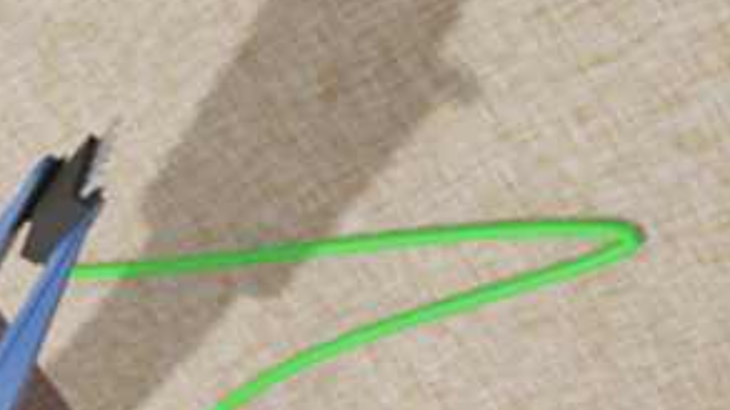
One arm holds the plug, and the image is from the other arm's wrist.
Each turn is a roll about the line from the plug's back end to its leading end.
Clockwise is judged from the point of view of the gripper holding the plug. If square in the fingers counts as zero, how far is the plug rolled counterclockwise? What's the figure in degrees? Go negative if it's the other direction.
-24

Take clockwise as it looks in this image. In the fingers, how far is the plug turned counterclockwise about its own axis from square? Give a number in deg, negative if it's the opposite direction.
+24
